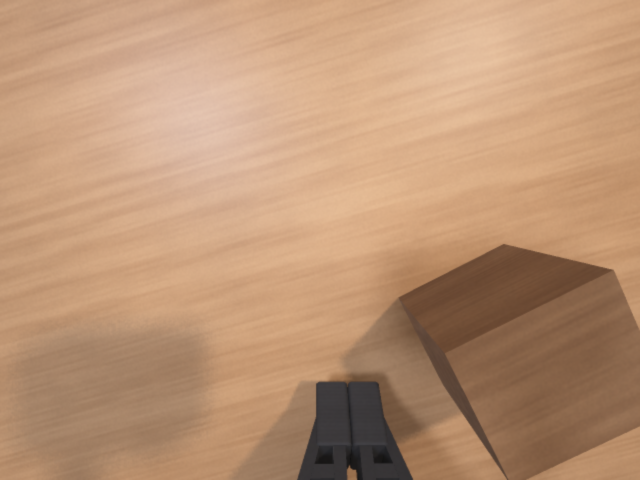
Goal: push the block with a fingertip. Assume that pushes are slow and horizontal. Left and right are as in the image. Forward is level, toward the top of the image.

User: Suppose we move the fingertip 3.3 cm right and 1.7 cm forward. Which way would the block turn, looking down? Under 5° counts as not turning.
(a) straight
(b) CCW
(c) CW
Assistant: a

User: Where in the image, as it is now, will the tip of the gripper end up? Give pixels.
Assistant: (445, 345)

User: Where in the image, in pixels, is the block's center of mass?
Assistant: (507, 341)

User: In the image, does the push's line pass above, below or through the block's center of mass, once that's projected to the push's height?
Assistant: Through it

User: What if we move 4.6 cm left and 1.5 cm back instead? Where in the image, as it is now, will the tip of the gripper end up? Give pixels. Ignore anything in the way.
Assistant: (211, 435)
